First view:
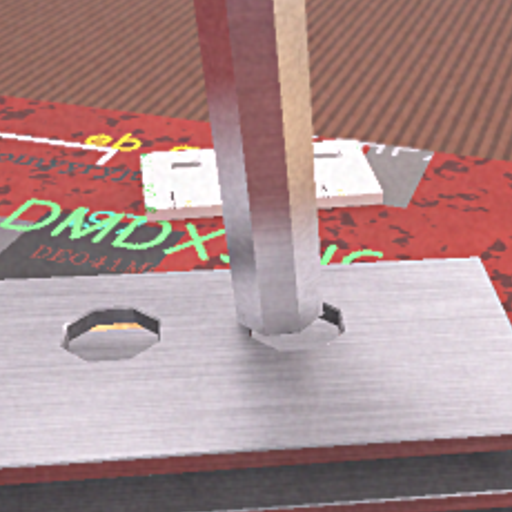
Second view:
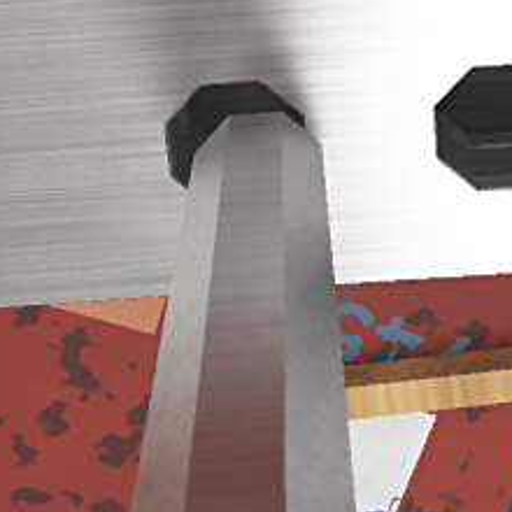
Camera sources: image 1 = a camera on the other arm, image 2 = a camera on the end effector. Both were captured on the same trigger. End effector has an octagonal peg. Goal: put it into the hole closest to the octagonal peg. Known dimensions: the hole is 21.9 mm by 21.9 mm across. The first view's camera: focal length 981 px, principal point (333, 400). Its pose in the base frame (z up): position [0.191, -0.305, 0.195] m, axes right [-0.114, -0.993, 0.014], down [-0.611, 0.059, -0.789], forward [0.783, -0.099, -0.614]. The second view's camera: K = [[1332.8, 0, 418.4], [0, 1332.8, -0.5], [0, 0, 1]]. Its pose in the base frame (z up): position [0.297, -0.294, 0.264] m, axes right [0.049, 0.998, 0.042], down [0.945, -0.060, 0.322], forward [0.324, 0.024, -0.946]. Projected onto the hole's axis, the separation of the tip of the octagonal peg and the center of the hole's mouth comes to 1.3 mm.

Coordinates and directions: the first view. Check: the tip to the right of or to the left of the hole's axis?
Left
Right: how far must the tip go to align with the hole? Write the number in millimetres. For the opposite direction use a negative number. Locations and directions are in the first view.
3.9
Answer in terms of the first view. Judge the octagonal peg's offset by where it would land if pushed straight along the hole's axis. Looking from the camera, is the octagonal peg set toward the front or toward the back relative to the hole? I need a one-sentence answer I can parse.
It is set toward the back.
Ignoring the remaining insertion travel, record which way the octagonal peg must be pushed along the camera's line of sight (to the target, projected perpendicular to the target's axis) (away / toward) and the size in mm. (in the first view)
Toward, 4.1 mm
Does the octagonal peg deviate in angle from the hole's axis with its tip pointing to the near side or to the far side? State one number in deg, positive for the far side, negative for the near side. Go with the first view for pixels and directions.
6
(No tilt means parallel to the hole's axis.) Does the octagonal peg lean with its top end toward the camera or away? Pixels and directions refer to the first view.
toward
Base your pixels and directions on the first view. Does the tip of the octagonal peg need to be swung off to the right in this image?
No.
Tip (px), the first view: (279, 309)
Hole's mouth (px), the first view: (295, 322)
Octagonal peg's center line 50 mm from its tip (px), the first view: (261, 120)
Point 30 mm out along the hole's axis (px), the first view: (294, 209)
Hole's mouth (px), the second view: (236, 145)
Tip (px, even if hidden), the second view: (260, 172)
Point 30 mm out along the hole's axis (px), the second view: (218, 235)
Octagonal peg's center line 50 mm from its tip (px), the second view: (255, 310)
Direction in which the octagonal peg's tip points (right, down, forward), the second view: [-0.10, -0.23, 0.97]
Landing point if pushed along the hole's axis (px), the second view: (261, 168)
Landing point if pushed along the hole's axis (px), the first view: (279, 313)
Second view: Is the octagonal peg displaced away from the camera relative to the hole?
Yes
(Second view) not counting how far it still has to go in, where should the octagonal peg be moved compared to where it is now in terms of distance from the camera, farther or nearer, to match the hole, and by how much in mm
nearer, 3.3 mm
